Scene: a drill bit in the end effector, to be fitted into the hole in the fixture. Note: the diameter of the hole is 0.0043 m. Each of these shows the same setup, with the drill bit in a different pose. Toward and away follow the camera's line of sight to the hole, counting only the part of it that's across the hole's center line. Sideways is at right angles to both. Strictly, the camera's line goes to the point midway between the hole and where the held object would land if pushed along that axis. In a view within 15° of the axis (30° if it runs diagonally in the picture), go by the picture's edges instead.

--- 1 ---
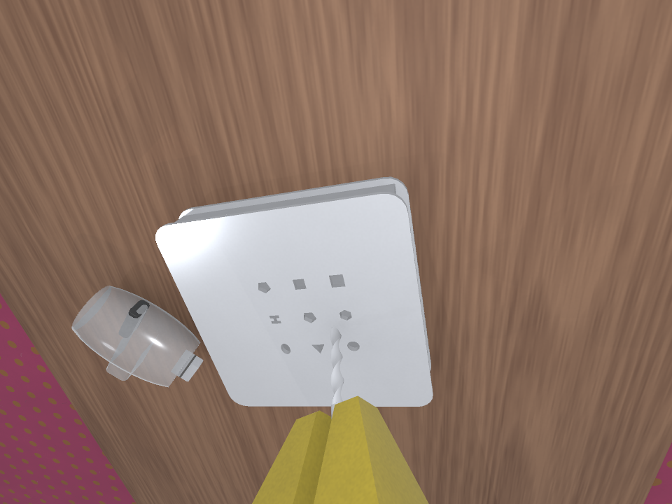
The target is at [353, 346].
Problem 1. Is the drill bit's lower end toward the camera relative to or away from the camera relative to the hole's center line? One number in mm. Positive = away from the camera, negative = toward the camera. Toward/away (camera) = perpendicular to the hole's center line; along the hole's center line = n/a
-6.7
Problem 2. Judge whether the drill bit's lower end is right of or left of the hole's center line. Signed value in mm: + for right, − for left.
-7.1
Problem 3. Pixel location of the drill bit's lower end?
[335, 330]
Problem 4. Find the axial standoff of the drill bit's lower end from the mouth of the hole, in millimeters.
1.9 mm

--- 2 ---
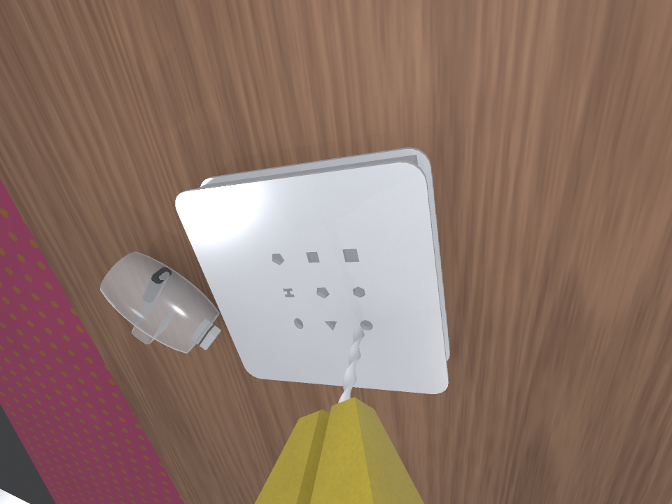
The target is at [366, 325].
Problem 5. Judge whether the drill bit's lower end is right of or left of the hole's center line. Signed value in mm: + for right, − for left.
-1.7
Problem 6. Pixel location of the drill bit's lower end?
[359, 329]
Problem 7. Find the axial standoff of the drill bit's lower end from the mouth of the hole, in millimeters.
2.6 mm

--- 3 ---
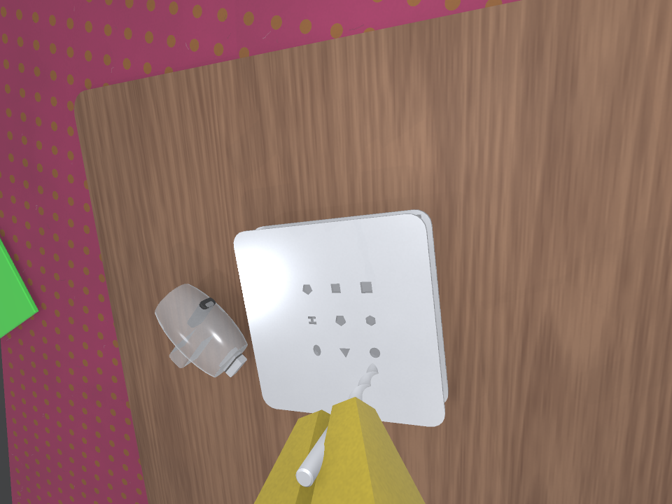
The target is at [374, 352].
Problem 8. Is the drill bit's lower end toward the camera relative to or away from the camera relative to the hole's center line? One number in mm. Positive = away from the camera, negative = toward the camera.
-7.5
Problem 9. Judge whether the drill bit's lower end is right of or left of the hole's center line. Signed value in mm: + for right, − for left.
2.6
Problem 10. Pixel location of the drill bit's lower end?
[374, 368]
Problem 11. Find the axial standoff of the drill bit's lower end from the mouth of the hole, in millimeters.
20.6 mm

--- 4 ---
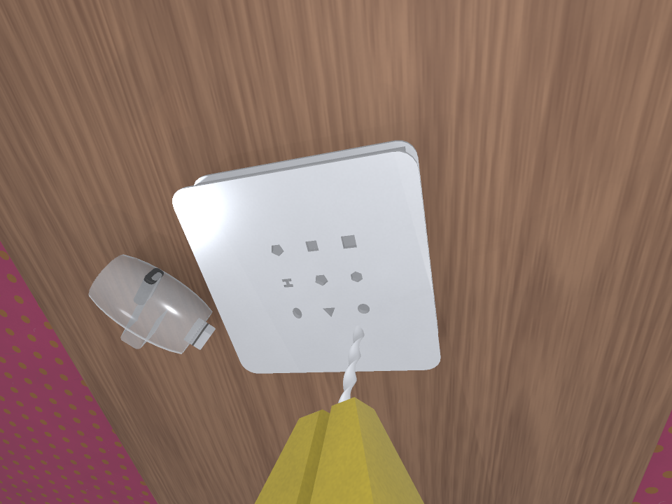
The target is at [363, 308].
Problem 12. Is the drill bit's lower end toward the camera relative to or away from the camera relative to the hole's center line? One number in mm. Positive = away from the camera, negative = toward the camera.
0.0
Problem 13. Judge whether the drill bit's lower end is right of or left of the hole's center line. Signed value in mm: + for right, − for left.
0.0
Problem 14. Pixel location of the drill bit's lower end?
[359, 329]
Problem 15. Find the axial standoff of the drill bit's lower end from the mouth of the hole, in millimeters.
11.2 mm

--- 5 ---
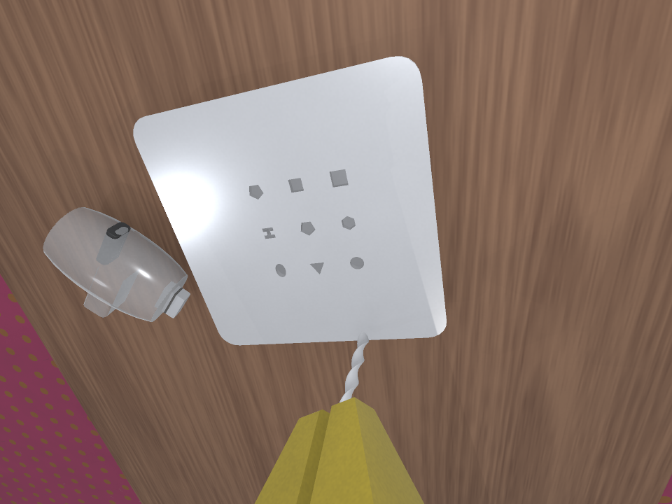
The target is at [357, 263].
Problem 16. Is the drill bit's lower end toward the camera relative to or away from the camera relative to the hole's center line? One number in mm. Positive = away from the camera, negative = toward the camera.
24.9
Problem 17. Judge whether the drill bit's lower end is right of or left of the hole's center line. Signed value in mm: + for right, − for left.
7.3
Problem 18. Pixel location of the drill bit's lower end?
[364, 335]
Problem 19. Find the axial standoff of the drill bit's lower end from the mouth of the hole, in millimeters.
2.6 mm

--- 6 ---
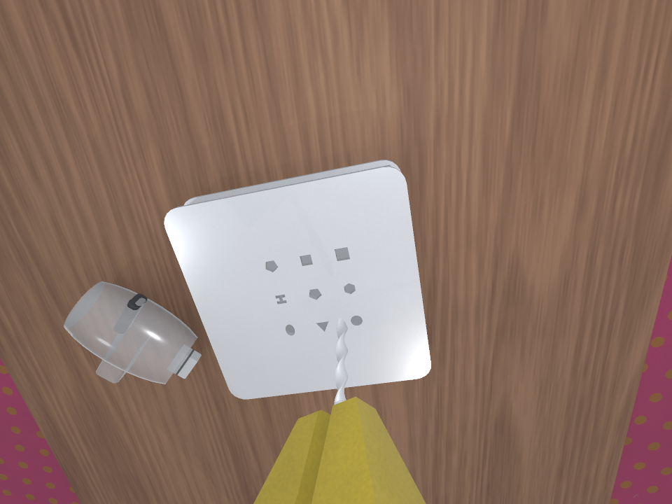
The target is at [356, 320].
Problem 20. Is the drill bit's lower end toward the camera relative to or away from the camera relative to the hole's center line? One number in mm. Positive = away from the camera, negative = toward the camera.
-7.1
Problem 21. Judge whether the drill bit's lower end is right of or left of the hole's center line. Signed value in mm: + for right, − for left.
-5.0
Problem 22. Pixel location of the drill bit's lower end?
[342, 322]
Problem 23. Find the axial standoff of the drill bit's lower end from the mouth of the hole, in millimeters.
12.3 mm

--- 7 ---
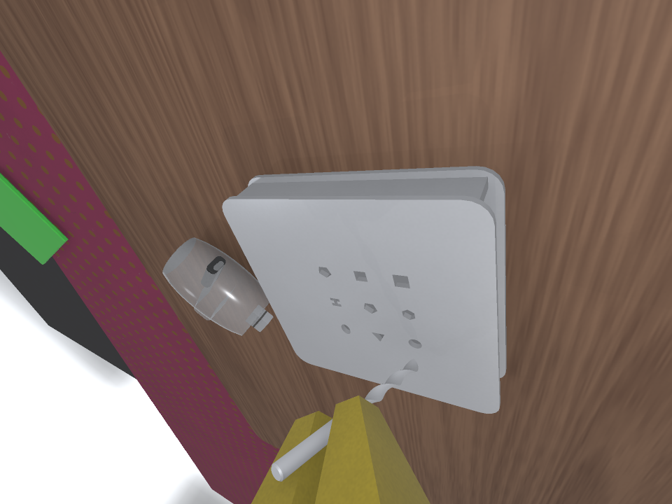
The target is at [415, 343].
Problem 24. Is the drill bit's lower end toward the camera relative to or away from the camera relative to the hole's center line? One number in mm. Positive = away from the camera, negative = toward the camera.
2.6
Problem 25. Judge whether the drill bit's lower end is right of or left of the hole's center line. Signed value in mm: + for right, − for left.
2.3
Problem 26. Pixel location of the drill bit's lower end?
[415, 364]
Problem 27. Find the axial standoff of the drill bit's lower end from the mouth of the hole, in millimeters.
5.2 mm

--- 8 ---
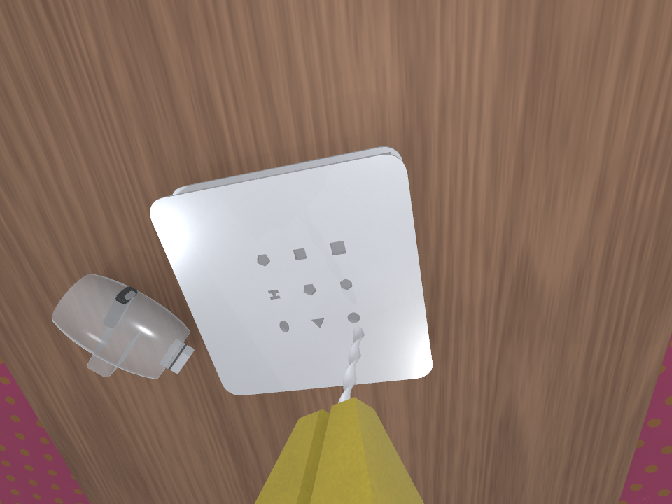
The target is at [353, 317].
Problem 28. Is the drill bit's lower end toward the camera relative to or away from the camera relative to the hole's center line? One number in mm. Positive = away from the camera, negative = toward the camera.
-0.4
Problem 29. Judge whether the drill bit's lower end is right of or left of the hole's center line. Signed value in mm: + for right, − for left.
2.2
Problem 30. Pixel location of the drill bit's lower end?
[359, 329]
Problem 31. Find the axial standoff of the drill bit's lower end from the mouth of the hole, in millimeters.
6.9 mm
